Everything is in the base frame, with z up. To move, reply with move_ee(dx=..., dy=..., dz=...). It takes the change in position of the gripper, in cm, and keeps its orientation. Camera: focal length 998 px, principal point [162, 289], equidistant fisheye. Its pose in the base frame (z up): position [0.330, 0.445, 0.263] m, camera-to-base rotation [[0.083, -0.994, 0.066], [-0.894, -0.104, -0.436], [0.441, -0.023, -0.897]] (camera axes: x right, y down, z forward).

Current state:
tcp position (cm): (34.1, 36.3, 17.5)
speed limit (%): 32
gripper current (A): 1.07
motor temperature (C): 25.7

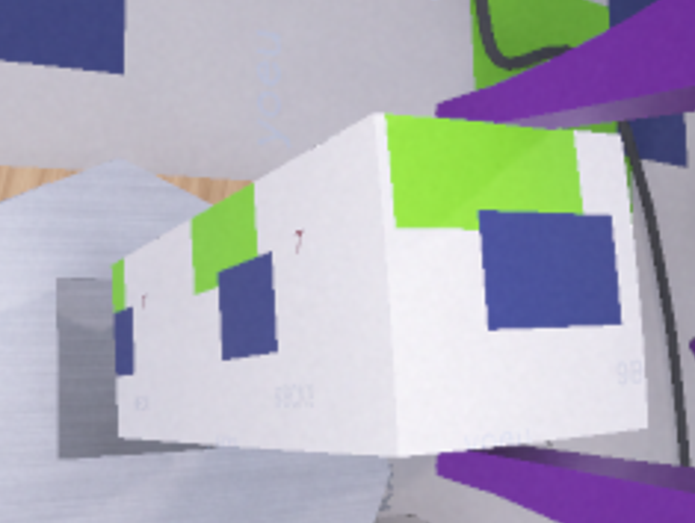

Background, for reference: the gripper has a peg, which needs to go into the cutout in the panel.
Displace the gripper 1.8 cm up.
move_ee(dx=0.0, dy=0.0, dz=1.8)
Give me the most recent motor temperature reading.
25.7 C
